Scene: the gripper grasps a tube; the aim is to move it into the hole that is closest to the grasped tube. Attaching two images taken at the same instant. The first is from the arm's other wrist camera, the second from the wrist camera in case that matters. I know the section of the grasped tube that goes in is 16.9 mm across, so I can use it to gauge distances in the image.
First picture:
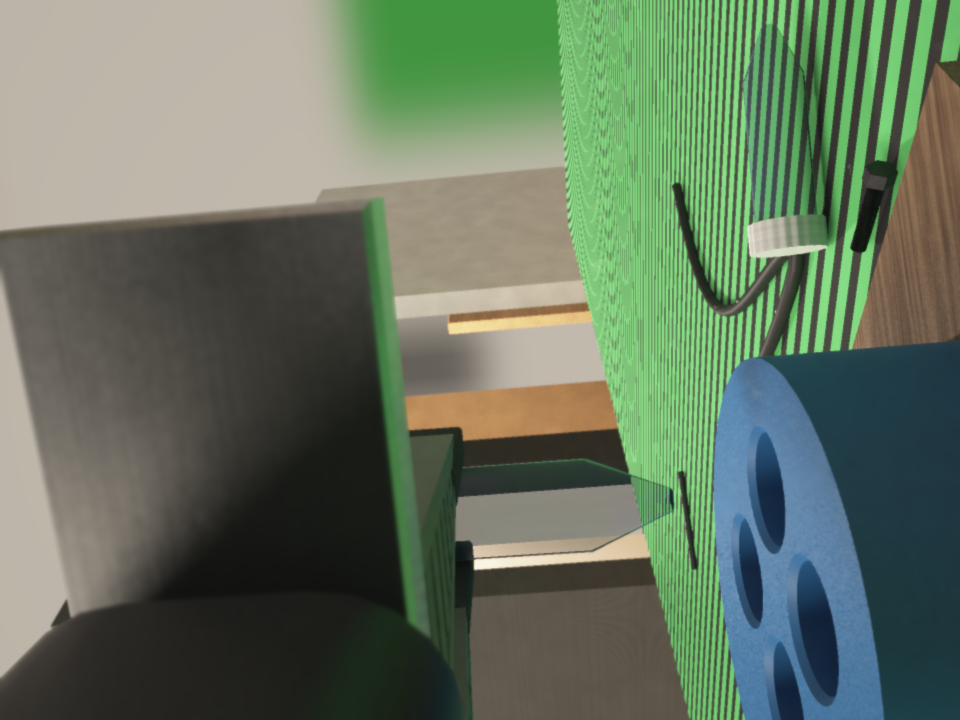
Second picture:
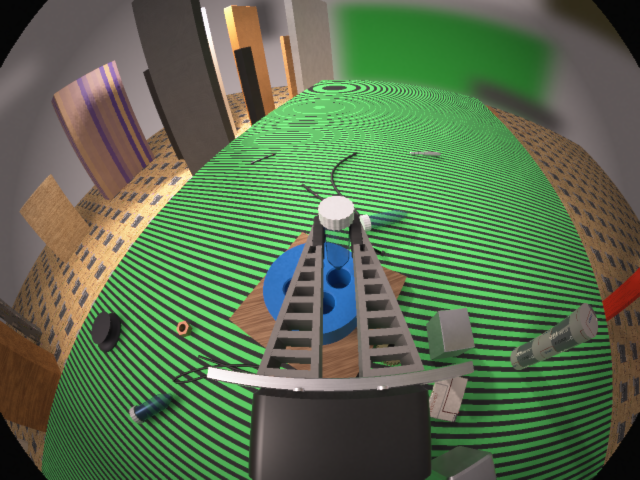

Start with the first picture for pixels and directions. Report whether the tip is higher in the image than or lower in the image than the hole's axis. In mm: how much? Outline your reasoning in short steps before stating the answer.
Tip at x=672, y=499, hole at x=764, y=489
Gap along the axis ≈ 17.1 mm
Pushed straight in, it lands at x=766, y=492
Its miss has a component of 3.5 px down in the image
Scale that way ≈ 5.6 px/mm
Offset = 3.5 / 5.6 = 0.6 mm
So: Lower, 0.6 mm
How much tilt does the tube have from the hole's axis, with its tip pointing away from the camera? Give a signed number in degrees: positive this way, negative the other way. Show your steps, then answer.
If it were straight, the tube would be seen about 81° from end-on
It's seen about 80° from end-on
Its back end leans 81 - 80 = 1° towards the camera, so its tip points away from the camera
So: 1
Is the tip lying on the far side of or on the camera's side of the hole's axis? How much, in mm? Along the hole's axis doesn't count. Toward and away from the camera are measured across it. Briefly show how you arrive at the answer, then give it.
The first picture: tip at x=672, y=499, hole at x=764, y=489
The second picture: tip at x=338, y=267, hole at x=339, y=277
Let g be the gap along the axis, d the offset away from the first picture's camera, and s the offset downward in the first picture
s ≈ 0.6 mm
In the first picture it looks 16.2 mm out along the axis: 0.97 g + 0.26 d = 16.2
In the second picture it looks 7.6 mm out along the axis: 0.51 g + 0.8 d - 0.32 s = 7.6
Solving: g = 17.0 mm, d = -1.1 mm
So: Camera's side, 1.1 mm
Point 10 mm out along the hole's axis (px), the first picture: x=709, y=493
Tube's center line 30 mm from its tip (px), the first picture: x=507, y=510
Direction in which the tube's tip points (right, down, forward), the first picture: [1.00, -0.07, -0.05]
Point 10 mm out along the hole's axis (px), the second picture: x=338, y=271
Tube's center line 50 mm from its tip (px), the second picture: x=336, y=224
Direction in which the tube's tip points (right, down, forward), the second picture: [0.08, 0.64, 0.77]
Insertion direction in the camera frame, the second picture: [0.09, 0.64, 0.76]
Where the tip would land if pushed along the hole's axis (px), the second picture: x=339, y=278
